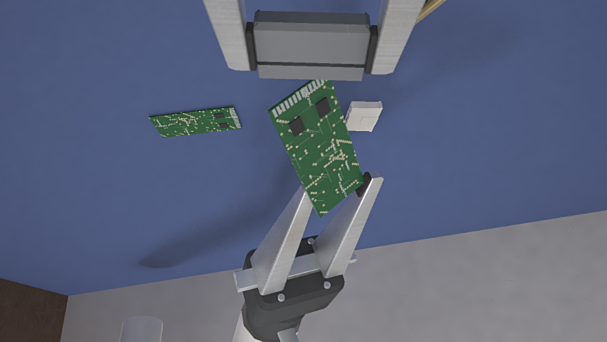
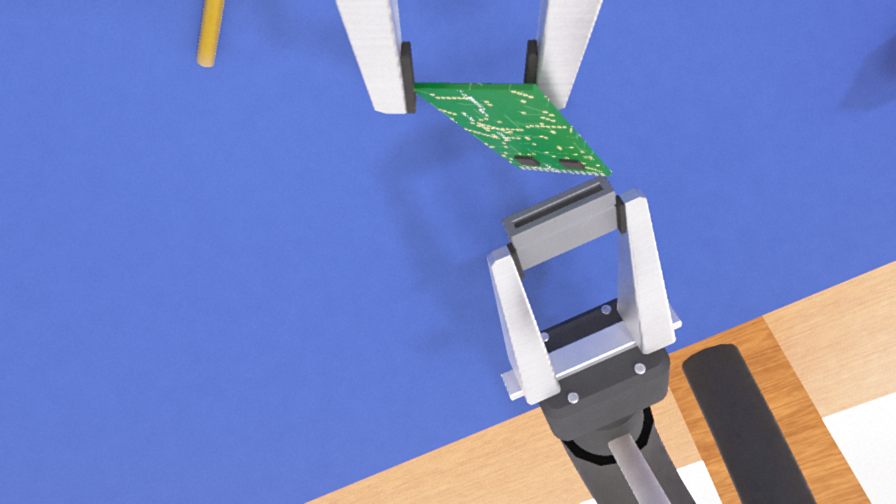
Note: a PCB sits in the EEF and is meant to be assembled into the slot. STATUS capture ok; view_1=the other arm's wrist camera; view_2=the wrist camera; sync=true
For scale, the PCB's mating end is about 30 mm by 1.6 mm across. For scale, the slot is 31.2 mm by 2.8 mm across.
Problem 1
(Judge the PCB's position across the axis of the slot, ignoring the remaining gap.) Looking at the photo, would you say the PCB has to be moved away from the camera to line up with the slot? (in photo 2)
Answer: No

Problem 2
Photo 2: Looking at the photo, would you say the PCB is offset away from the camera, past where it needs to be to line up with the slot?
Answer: Yes

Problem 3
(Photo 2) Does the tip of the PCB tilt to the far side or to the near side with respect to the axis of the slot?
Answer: Far side

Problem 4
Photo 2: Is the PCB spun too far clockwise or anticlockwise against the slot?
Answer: clockwise

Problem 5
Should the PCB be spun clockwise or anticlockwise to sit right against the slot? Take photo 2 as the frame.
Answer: anticlockwise

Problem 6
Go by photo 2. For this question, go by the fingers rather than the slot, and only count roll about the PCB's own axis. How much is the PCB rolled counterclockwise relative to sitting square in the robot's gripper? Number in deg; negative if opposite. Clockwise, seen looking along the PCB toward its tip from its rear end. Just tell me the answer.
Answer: -12.5

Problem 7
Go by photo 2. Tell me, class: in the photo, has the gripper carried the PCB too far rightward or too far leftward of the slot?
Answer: It has carried it too far rightward.

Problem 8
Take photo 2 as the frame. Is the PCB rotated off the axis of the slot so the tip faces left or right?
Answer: Right
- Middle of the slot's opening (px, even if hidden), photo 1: x=310, y=71
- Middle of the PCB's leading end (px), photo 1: x=297, y=89
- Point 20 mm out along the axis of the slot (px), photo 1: x=309, y=105
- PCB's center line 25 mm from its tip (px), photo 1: x=316, y=135
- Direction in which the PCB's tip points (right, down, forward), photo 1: [-0.31, -0.67, -0.67]
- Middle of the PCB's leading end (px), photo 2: x=563, y=170
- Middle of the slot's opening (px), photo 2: x=557, y=205
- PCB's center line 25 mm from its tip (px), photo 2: x=537, y=146
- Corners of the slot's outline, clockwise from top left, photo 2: x=512, y=221, x=599, y=182, x=603, y=188, x=515, y=227
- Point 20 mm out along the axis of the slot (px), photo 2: x=549, y=167
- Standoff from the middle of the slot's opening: 13.0 mm
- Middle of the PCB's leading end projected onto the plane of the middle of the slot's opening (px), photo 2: x=568, y=194
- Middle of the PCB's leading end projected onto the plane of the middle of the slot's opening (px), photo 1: x=297, y=66
